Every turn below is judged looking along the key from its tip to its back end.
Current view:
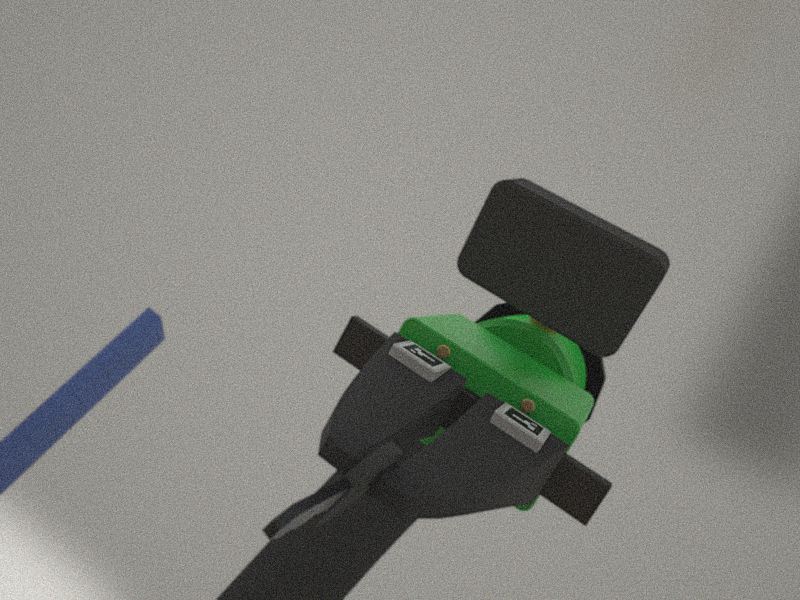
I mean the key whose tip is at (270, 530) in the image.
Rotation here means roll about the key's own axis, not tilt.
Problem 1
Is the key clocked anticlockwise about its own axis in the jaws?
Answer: No
